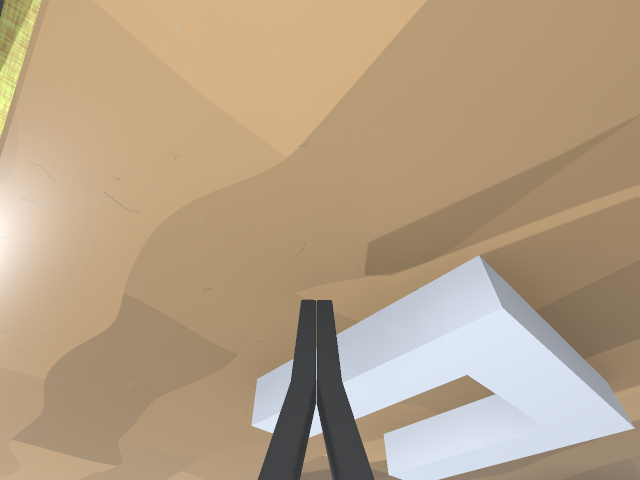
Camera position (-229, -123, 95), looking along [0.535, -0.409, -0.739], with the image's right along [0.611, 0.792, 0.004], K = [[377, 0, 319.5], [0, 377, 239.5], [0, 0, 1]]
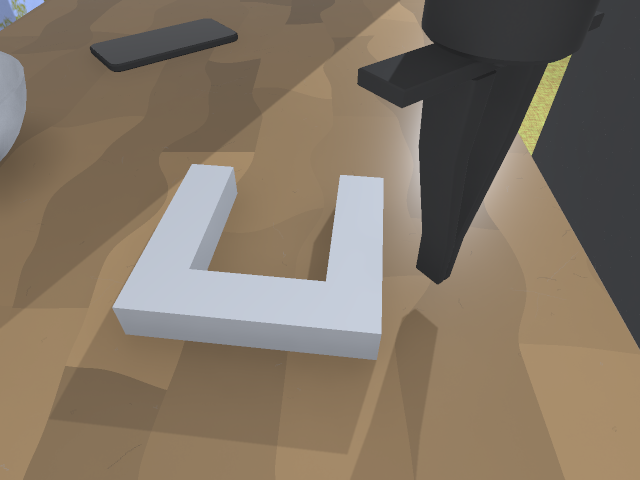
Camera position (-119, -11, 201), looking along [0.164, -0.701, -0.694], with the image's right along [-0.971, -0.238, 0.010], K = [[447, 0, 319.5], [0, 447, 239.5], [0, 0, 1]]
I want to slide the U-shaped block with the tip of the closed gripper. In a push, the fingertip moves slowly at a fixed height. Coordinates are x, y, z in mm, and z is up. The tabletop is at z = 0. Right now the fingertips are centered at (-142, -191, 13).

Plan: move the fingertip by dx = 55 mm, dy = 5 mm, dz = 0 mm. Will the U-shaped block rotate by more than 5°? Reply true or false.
false
